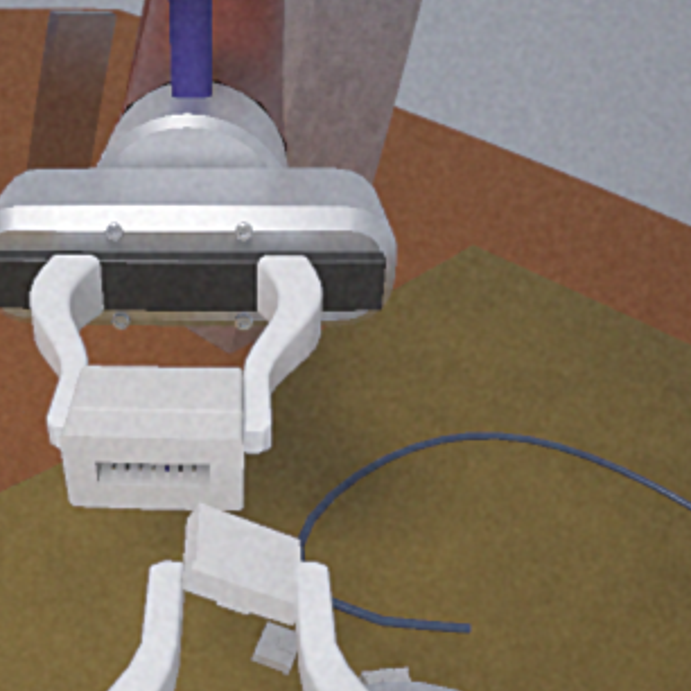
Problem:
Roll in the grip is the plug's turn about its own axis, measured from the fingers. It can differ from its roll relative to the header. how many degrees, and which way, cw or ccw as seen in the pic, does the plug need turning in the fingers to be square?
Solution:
29° ccw
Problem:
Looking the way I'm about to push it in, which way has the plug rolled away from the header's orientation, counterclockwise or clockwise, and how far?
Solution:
Clockwise, 29°.
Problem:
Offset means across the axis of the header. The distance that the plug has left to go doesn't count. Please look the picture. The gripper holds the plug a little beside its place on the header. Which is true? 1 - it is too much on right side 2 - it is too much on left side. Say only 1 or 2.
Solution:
1
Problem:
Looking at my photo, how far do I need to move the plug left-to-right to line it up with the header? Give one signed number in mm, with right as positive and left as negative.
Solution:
-17.3 mm
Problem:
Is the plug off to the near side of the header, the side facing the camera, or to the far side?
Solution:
far
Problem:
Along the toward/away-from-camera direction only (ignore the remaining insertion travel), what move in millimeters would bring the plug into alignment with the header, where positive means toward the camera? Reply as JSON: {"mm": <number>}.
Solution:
{"mm": 5.6}
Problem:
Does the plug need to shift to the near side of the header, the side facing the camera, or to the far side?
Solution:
near
